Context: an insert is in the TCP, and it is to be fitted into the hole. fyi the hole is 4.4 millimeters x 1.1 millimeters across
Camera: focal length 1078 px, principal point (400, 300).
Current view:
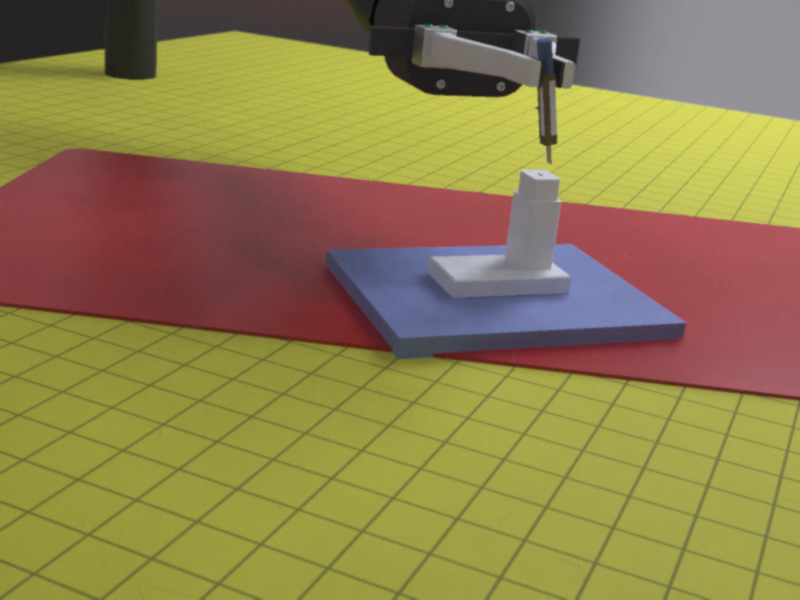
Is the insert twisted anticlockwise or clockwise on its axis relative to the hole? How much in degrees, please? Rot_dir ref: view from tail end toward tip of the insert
Unclear from this view: somewhere between 29 deg clockwise and 23 deg anticlockwise. I'd look again from closer, or from another side.

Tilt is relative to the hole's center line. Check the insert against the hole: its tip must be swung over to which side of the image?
Left

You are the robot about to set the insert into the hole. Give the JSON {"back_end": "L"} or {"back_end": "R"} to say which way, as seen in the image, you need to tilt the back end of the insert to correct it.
{"back_end": "R"}

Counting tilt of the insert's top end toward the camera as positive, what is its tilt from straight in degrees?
5°

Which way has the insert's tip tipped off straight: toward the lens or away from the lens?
Away from the lens, by 5°.

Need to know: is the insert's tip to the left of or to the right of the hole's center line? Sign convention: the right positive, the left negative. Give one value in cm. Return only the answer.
0.34

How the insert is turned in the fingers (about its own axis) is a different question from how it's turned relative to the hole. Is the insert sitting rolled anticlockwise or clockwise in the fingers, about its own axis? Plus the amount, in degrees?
Hard to tell from this view: probably between 30 deg clockwise and 22 deg anticlockwise. I'd look again from closer, or from another side.

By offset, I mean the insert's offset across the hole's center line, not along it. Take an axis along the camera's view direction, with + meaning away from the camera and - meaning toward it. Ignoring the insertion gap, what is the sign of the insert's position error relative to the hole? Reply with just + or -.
-

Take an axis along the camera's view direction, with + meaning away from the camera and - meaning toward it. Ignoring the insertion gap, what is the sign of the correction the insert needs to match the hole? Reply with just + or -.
+

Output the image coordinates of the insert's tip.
(549, 163)

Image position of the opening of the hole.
(540, 174)

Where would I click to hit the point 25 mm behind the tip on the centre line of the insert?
(547, 110)

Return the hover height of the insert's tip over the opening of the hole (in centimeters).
0.73

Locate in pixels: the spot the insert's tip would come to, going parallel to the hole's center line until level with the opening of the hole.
(547, 178)
